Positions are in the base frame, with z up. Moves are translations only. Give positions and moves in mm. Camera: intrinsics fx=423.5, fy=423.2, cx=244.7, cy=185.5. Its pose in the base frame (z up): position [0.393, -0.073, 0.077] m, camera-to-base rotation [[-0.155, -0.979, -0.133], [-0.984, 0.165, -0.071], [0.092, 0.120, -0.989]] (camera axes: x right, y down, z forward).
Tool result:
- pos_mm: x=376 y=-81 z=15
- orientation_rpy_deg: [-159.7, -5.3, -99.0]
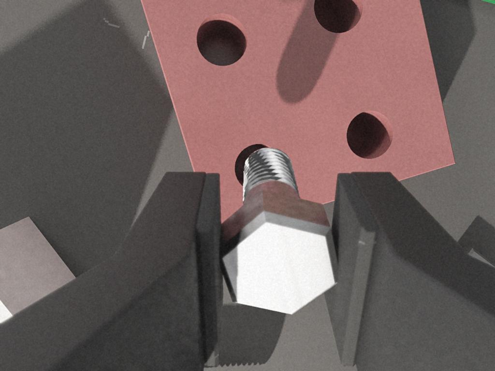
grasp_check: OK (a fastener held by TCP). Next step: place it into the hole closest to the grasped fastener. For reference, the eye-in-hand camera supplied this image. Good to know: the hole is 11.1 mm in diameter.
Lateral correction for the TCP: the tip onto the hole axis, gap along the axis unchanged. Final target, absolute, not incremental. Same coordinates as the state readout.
x=375 y=-80 z=15
